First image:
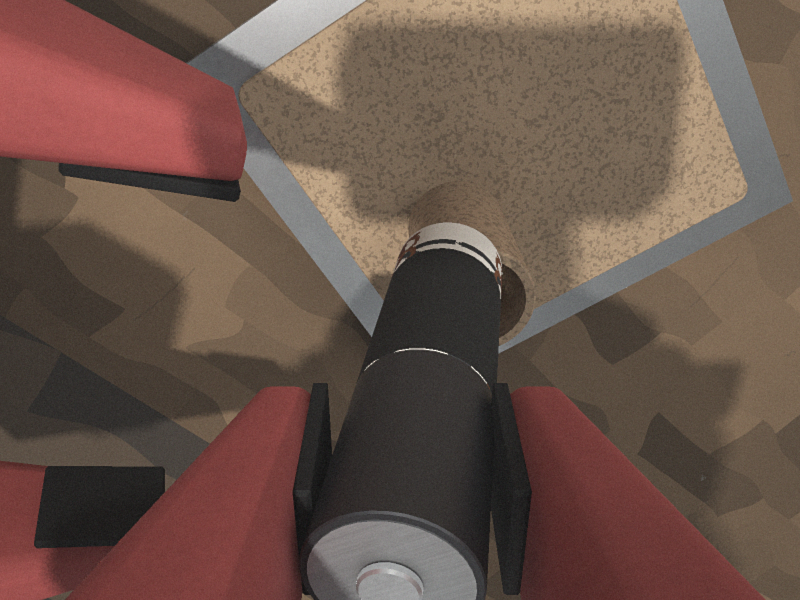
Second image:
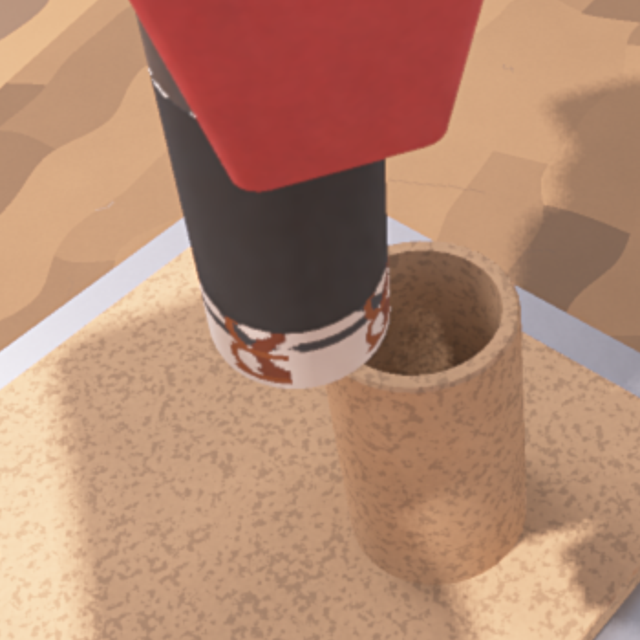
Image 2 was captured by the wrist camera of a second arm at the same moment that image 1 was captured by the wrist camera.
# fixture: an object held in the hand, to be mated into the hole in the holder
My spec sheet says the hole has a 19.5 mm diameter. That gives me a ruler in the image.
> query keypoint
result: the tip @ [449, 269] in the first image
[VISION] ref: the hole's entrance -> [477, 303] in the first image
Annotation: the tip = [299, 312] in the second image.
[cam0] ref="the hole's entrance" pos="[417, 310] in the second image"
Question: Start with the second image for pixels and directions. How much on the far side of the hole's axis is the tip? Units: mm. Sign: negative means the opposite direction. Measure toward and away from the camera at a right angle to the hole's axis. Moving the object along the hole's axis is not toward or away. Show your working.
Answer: The second image: tip at [299, 312], hole at [417, 310]
The first image: tip at [449, 269], hole at [477, 303]
Let g be the gap along the axis, d the offset away from the second image's camera, and s the offset to the right in the second image
s ≈ -12.4 mm
In the second image it looks 1.1 mm out along the axis: 0.69 g + 0.72 d + 0.04 s = 1.1
In the first image it looks -3.1 mm across the axis (right is positive): 0.9 d - 0.44 s = -3.1
Solving: g = 12.2 mm, d = -9.5 mm
Answer: -9.5
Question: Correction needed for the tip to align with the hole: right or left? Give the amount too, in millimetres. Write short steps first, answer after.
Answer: Tip at [299, 312], hole at [417, 310]
Gap along the axis ≈ 12.5 mm
Pushed straight in, it lands at [315, 391]
Its miss has a component of 112.4 px left
Scale that way ≈ 9.04 px/mm
Offset = 112.4 / 9.04 = 12.4 mm
Answer: right, 12.4 mm
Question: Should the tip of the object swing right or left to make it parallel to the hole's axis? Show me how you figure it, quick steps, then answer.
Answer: Tip at [299, 312]
10 mm back along its center line: [292, 254]
If it were straight, that would be at [285, 240]
The difference has a component of 5.0 px right
At about 10.5 px/mm, that's 5.0 / 10.5 = 0.5 mm
Its back end leans asin(0.5 / 10) = 3° that way, so its tip points left
Answer: right
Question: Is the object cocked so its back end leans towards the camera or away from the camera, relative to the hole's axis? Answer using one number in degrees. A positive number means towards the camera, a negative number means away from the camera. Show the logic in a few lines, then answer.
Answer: Tip at [299, 312]
10 mm back along its center line: [292, 254]
If it were straight, that would be at [285, 240]
The difference has a component of 13.1 px towards the camera
At about 7.16 px/mm, that's 13.1 / 7.16 = 1.8 mm
Its back end leans asin(1.8 / 10) = 10° that way, so its tip points away from the camera
Answer: 10
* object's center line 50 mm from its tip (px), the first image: [411, 472]
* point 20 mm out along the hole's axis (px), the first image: [493, 359]
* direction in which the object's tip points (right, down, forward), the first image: [0.14, -0.50, 0.86]
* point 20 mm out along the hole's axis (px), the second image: [402, 176]
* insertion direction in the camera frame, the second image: [0.07, 0.73, 0.68]
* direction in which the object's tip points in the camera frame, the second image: [0.00, 0.60, 0.80]
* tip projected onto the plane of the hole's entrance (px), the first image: [442, 240]
